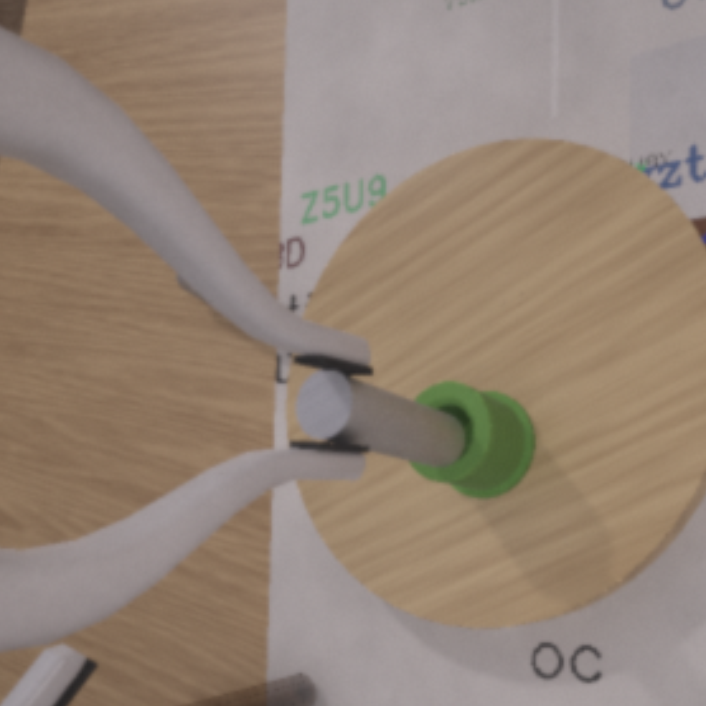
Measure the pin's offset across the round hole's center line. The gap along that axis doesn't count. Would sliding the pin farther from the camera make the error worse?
No
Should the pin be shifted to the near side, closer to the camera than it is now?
No
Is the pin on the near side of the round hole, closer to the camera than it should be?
Yes
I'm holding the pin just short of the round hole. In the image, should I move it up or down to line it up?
up
